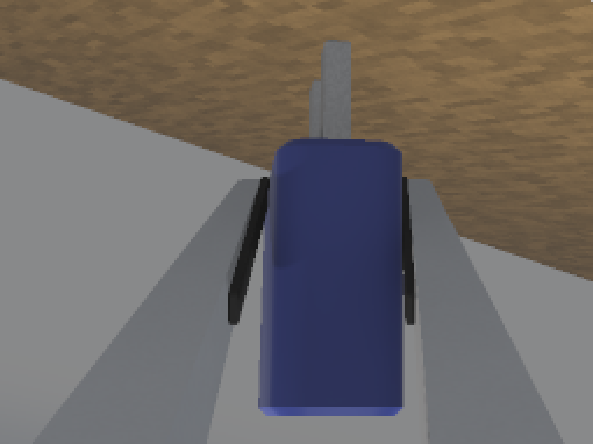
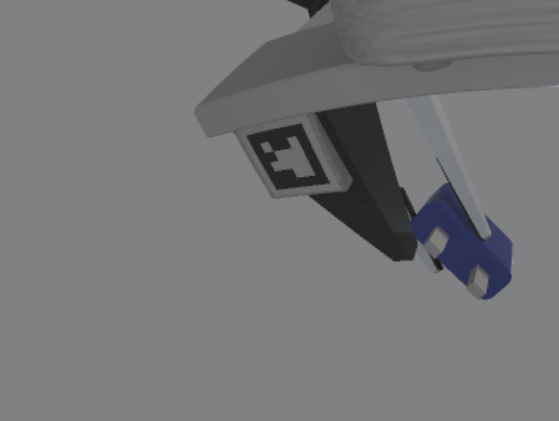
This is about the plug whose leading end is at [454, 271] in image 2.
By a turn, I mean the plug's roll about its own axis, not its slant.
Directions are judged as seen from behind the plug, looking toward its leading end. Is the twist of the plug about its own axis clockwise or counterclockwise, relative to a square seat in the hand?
Clockwise
